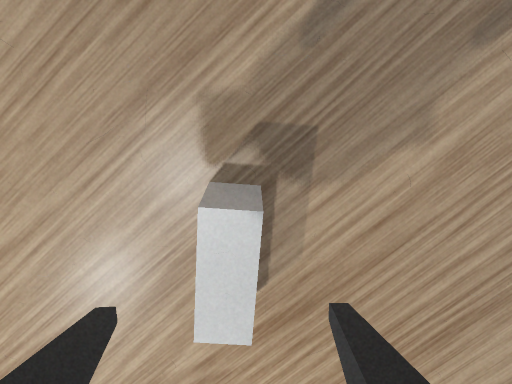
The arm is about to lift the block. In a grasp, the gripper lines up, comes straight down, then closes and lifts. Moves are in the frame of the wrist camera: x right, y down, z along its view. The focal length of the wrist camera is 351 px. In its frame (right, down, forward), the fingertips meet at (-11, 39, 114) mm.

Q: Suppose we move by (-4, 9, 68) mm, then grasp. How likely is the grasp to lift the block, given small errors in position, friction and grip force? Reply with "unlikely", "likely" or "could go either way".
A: could go either way
